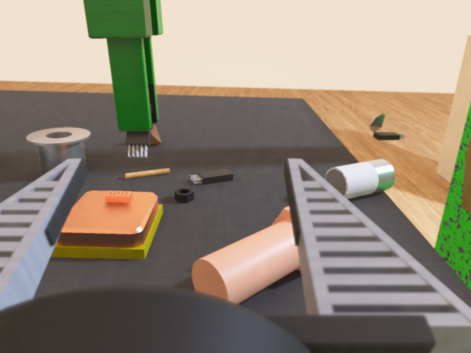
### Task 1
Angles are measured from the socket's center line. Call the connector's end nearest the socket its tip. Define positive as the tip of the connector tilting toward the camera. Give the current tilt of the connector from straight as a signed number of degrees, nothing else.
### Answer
30.1
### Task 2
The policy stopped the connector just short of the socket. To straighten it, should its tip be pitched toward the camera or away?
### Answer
Its tip should be pitched away from the camera.
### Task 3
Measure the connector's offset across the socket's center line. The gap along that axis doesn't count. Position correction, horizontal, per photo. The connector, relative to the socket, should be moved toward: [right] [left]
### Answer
Left
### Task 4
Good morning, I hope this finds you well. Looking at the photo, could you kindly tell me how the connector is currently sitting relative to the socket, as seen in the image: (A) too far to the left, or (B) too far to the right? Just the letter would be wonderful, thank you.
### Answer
B
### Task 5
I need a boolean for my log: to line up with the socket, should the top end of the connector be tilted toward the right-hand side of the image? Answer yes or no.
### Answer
no
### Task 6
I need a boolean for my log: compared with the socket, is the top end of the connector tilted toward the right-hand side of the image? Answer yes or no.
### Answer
yes
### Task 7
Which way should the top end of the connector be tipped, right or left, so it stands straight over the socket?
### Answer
It should be tipped left.
